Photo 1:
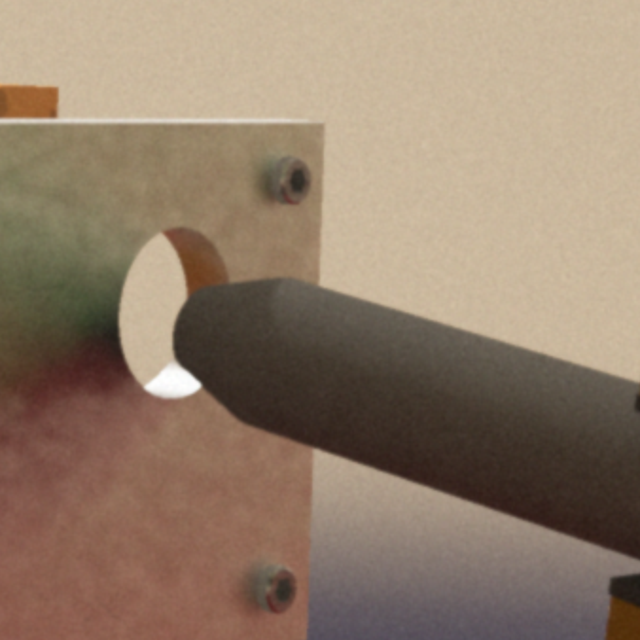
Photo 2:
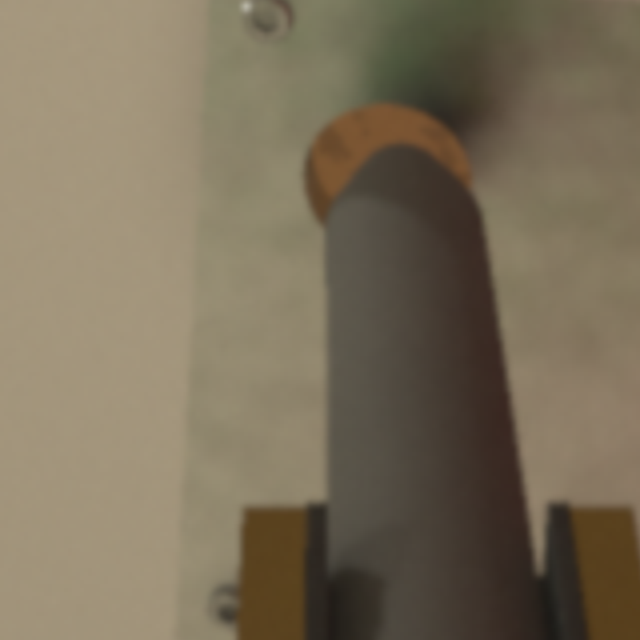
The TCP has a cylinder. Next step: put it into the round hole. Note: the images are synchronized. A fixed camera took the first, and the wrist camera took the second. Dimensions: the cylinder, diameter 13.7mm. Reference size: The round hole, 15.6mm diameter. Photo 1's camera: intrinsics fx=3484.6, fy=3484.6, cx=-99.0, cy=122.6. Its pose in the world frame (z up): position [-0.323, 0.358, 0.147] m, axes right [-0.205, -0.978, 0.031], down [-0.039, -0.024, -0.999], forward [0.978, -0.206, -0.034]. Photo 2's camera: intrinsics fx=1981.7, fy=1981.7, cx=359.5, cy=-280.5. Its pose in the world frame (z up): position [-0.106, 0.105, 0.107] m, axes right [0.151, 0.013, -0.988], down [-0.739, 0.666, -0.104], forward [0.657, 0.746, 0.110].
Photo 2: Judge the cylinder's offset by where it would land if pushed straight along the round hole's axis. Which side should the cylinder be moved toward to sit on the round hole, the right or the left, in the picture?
left
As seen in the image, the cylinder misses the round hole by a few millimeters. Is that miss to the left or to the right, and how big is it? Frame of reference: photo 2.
To the right, 1.2 mm
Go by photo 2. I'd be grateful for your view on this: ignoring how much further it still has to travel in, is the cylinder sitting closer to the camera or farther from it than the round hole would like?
closer
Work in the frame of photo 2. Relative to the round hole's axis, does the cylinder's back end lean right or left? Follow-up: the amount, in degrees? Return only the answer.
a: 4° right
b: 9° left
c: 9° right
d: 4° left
c
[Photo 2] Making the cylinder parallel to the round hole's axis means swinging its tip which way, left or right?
right
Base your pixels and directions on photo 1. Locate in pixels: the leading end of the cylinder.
(202, 329)
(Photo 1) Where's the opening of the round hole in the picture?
(176, 312)
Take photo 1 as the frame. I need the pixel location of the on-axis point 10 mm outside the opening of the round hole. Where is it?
(262, 322)
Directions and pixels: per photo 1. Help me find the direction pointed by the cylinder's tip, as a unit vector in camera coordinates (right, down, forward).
[-0.69, -0.20, 0.70]
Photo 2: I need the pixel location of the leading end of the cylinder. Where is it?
(401, 183)
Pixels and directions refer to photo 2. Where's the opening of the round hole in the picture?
(387, 182)
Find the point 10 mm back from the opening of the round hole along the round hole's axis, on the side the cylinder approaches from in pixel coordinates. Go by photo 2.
(373, 239)
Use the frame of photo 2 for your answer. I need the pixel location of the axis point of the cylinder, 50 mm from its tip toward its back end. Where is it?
(431, 568)
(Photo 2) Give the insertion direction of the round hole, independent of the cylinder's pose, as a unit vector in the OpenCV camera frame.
[0.13, -0.26, 0.96]
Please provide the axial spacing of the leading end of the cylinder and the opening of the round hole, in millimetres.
2.1 mm
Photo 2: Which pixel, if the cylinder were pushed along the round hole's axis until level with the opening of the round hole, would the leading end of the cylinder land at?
(403, 172)
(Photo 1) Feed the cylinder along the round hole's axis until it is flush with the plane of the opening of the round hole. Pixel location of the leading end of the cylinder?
(185, 327)
